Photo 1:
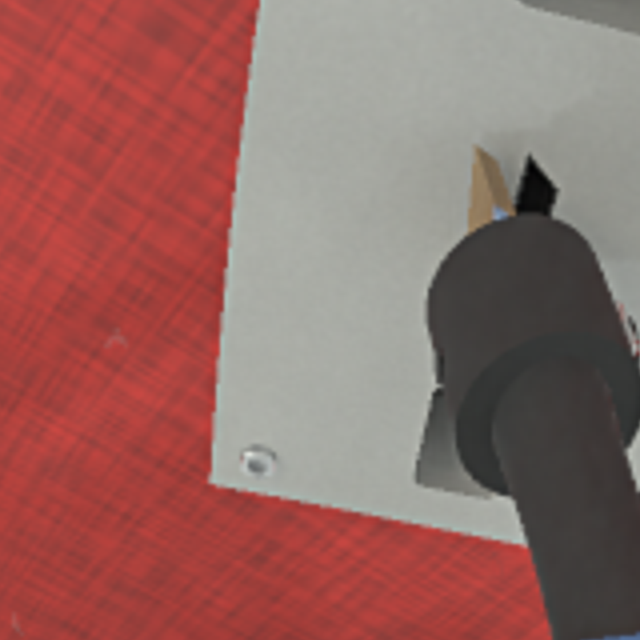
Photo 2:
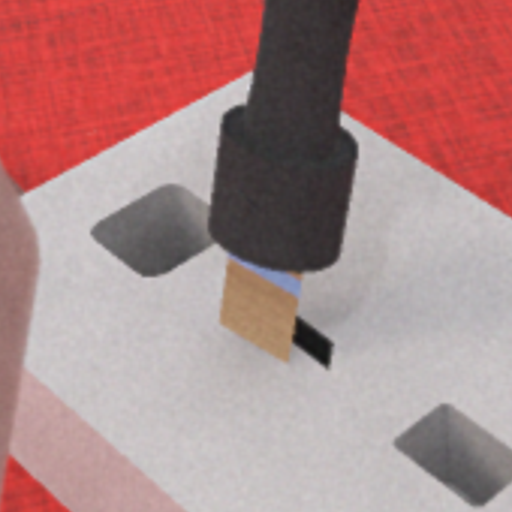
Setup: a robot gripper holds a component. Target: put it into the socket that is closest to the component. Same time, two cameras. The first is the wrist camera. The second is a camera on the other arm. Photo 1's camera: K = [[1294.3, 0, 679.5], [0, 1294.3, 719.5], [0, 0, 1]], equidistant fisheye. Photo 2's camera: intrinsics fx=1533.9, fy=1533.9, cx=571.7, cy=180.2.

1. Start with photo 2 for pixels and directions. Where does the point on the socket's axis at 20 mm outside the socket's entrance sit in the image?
(286, 218)
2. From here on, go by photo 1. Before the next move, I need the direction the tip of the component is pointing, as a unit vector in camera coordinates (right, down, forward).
[-0.28, -0.83, 0.49]
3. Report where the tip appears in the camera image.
(481, 194)
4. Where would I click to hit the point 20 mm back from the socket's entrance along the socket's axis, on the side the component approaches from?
(506, 356)
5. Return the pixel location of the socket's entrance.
(527, 224)
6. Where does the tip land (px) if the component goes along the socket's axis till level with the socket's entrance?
(481, 191)
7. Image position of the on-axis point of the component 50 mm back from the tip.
(617, 629)
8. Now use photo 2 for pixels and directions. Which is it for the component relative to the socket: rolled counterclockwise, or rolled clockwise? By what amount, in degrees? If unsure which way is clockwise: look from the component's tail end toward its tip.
Counterclockwise, 8°
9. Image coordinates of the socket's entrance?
(300, 333)
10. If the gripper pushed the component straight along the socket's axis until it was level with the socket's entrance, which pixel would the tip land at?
(258, 344)
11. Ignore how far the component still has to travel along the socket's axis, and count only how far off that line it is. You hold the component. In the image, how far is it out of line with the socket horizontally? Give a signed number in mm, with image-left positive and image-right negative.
+5.4 mm
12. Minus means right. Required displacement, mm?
-5.4 mm
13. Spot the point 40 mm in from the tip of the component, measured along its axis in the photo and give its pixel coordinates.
(301, 60)
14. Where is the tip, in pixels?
(258, 340)
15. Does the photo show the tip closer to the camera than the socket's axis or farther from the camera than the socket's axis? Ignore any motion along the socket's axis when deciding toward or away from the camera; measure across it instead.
Closer
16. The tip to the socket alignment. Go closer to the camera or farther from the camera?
Farther
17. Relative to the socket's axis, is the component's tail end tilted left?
No
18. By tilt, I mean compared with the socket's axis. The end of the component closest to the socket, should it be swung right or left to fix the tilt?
It should be swung right.
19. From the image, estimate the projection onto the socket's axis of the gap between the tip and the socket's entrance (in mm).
0.6 mm
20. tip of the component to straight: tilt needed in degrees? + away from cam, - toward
+10°
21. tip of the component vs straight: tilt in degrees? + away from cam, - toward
-10°
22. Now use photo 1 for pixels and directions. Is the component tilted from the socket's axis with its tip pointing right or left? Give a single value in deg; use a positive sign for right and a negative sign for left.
-17
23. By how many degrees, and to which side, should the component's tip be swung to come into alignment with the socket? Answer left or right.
17 degrees, right
